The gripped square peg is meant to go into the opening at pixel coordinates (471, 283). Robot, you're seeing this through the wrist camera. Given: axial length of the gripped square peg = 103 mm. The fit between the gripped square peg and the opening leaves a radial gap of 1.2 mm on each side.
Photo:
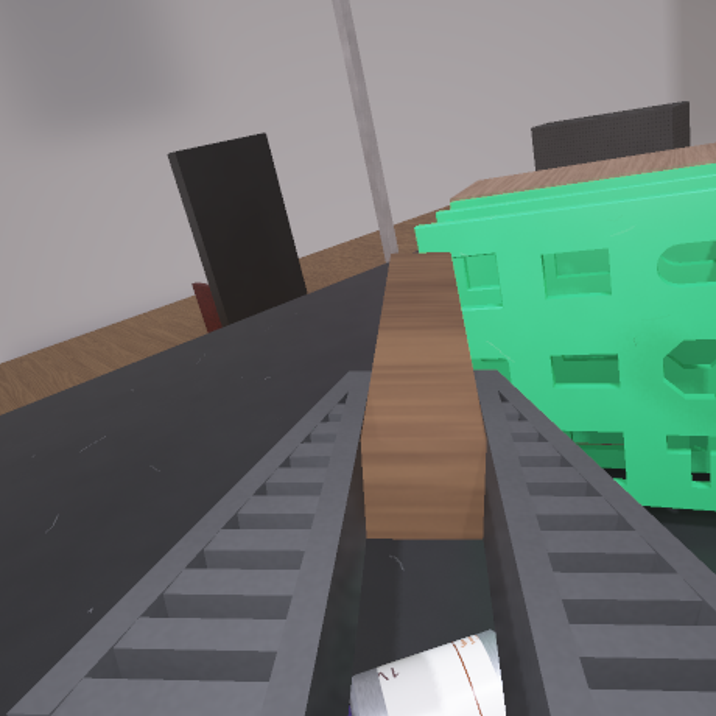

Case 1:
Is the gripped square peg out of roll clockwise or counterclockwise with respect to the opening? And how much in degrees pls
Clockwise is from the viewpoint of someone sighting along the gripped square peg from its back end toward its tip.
Clockwise, 10°
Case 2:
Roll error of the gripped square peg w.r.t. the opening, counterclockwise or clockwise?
Clockwise
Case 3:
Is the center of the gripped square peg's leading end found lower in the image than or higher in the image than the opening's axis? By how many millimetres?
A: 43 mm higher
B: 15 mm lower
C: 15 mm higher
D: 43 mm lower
C
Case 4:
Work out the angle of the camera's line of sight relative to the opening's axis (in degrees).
24°
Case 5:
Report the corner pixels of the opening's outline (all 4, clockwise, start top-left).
[441, 259], [494, 254], [501, 307], [450, 310]
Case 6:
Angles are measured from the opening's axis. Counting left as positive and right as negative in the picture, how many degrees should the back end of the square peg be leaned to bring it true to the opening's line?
20°
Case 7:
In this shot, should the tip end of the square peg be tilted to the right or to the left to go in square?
It should be tilted to the right.
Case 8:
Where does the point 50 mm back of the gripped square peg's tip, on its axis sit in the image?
[421, 347]
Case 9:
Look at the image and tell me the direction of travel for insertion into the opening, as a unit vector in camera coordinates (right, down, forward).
[0.39, -0.41, 0.82]
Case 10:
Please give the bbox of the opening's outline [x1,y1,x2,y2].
[441, 254, 501, 310]
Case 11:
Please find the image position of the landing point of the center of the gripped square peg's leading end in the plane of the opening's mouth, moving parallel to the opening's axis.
[463, 242]
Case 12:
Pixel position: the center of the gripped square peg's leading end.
[421, 281]
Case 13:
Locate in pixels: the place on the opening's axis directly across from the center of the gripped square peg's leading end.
[432, 329]
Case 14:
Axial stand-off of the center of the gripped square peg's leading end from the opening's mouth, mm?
45 mm
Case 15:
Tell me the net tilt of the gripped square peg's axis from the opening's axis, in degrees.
20°
